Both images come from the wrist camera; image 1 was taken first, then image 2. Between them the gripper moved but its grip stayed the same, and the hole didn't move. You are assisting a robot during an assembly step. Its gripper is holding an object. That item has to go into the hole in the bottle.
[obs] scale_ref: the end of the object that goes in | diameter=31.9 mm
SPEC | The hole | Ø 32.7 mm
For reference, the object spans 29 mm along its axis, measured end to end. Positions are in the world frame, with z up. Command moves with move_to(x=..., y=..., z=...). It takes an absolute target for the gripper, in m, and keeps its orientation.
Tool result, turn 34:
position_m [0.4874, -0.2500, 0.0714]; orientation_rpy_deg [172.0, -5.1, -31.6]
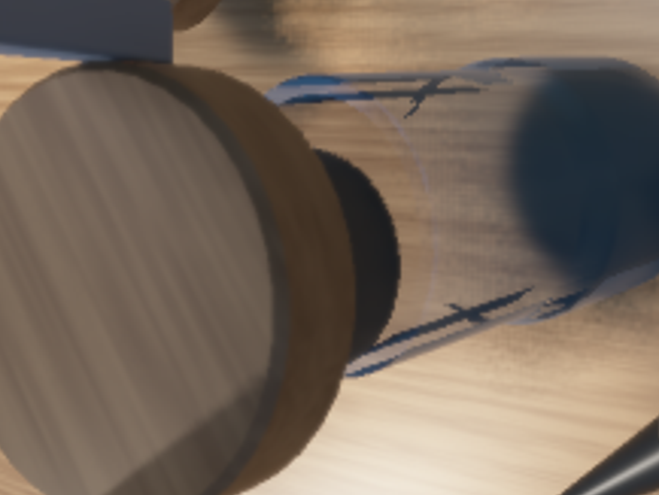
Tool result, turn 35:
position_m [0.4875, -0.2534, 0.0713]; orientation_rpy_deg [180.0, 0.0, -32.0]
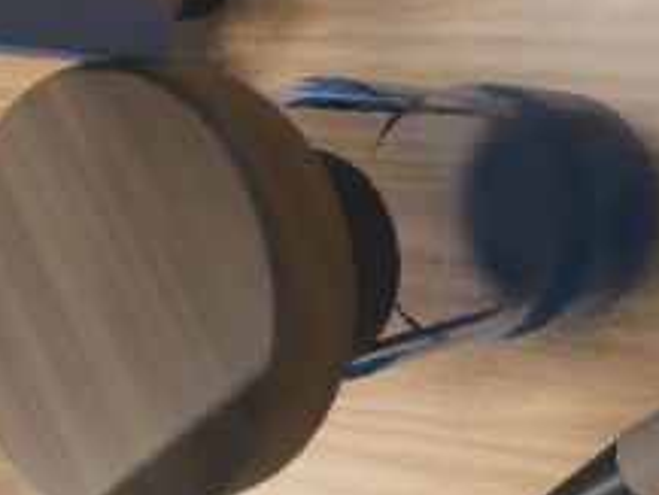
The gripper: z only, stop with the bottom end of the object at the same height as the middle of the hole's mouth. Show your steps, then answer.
Now at [0.4875, -0.2534, 0.0713]
Move by [0.0000, 0.0000, -0.0021]
x: 0.4875 + 0.0000 = 0.4875
y: -0.2534 + 0.0000 = -0.2534
z: 0.0713 - 0.0021 = 0.0692
Answer: move_to(x=0.4875, y=-0.2534, z=0.0692)
